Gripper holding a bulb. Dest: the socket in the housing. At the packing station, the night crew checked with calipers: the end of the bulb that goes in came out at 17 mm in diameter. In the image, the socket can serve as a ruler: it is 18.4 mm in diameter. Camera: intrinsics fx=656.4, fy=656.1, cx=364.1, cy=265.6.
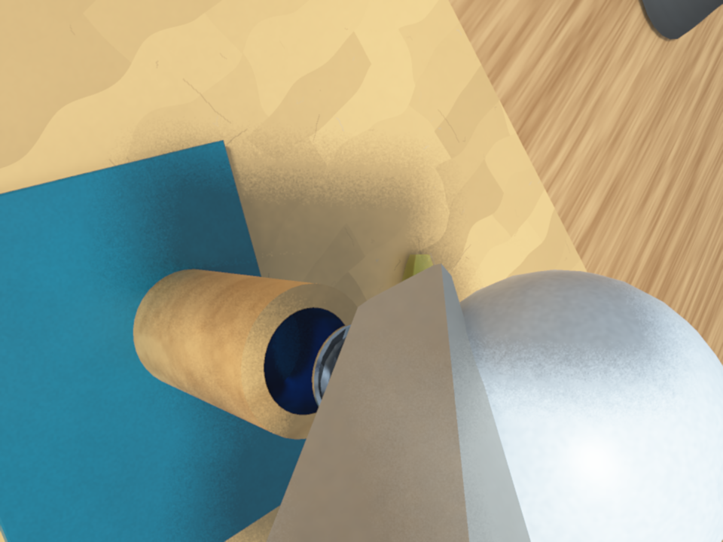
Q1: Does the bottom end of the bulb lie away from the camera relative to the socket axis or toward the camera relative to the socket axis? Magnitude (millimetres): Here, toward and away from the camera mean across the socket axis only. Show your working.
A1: Leading end at (352, 373), socket at (310, 361)
Gap along the axis ≈ 8.6 mm
Pushed straight in, it lands at (321, 364)
Its miss has a component of 11.2 px away from the camera
Scale that way ≈ 4.71 px/mm
Offset = 11.2 / 4.71 = 2.4 mm
Answer: away, 2.4 mm

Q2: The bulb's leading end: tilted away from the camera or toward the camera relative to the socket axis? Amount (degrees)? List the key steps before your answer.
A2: If it were straight, the bulb would be seen about 40° from end-on
It's seen about 40° from end-on
Its rear end leans 40 - 40 = 0°
Answer: 0 degrees
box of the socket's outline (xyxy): [263, 307, 352, 414]
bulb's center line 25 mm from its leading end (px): (469, 406)
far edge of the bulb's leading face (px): (385, 382)
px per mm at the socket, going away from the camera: 4.8
